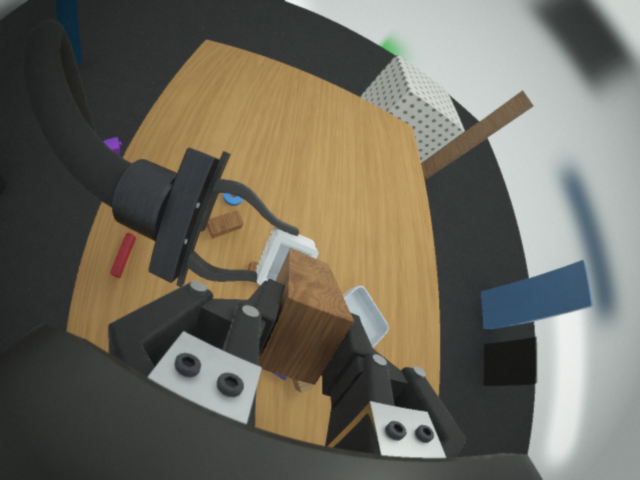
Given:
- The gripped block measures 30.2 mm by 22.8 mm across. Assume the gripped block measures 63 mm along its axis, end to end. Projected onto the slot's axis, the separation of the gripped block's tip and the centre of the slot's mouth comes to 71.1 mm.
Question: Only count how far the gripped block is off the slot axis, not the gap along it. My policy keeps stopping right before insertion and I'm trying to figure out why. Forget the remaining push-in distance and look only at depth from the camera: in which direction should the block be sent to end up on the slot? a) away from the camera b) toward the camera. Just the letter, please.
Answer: a
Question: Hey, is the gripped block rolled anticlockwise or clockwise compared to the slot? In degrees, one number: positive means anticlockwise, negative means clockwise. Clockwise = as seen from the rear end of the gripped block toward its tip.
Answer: 0
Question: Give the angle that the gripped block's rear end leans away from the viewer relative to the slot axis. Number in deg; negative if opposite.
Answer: -3
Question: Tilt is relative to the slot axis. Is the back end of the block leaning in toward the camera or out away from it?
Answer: toward
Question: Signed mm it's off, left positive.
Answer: -4.8 mm
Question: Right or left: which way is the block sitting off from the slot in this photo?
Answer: right
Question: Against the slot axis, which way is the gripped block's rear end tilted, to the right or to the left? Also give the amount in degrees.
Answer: left, 5°
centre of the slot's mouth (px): [287, 267]
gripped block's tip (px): [298, 279]
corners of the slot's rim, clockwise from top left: [280, 243], [309, 255], [293, 289], [265, 279]
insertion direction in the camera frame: [-0.19, -0.24, 0.95]
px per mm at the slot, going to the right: 1.2
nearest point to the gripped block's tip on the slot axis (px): [297, 309]
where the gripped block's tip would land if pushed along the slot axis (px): [287, 245]
